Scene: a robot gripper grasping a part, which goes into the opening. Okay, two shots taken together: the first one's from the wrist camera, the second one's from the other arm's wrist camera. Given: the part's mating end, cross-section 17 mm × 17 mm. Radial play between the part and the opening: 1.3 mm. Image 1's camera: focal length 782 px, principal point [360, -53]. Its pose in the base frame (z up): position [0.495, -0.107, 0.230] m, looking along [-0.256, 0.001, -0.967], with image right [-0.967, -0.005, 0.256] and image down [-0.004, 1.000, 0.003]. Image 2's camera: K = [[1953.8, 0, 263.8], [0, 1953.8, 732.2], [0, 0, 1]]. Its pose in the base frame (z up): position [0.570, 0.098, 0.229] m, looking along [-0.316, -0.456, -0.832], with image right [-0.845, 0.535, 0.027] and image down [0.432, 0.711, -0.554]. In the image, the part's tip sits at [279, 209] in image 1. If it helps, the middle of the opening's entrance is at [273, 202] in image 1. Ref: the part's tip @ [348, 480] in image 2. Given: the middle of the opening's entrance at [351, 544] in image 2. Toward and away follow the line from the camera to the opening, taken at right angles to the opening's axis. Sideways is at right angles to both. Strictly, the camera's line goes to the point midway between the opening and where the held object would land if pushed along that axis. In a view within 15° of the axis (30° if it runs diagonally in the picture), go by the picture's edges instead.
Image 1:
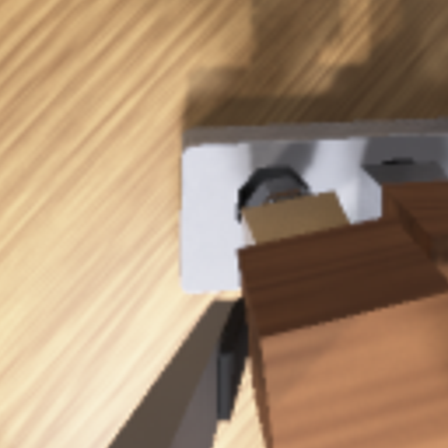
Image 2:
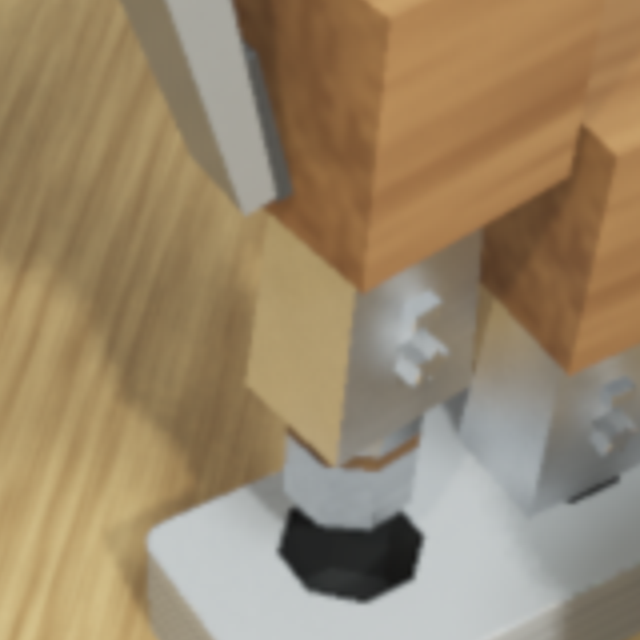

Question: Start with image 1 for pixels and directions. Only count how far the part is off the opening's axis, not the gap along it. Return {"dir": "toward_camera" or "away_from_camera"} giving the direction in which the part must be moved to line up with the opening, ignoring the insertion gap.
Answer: {"dir": "away_from_camera"}
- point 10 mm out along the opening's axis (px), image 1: [279, 215]
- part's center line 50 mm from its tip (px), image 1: [320, 296]
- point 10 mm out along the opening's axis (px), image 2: [355, 497]
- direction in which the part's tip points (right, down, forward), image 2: [-0.03, 0.55, 0.84]
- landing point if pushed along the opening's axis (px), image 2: [343, 535]
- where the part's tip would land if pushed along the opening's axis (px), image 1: [273, 195]
